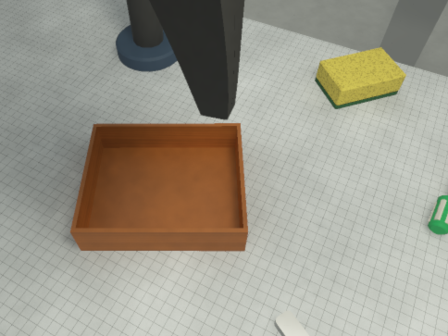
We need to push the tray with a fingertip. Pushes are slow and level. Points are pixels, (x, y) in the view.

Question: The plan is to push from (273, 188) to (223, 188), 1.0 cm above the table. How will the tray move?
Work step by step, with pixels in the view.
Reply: In the view, it goes mostly left.
The center of mass is at (165, 187).
The push's line passes through the center of mass.
Pushing left, through the center of mass, slides it with almost no turn.
Answer: It slides along with almost no turn.
